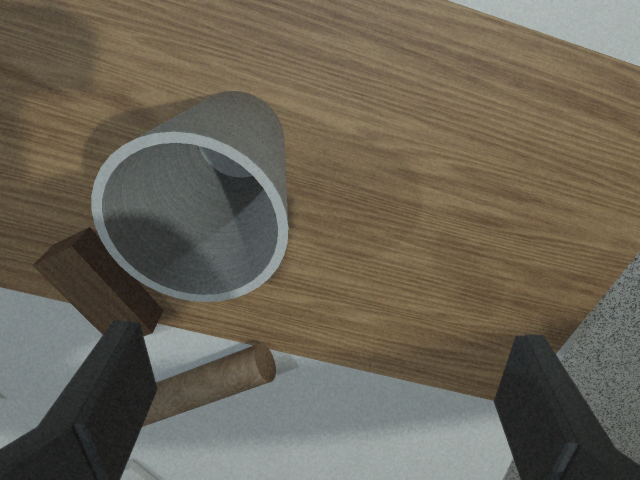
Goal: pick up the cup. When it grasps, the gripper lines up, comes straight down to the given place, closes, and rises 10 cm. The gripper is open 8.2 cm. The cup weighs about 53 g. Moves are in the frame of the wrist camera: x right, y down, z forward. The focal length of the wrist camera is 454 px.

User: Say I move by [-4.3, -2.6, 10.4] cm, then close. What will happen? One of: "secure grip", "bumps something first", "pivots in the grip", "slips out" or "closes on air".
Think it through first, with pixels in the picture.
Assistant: Open fingertips: [141, 243] and [317, 249]
Their height above the table: 4.6 cm
Way in: clear.
The fingers overlap it by 4.2 cm from their tips.
They meet a corner or a slope.
That's too steep for friction to hold.
Answer: slips out
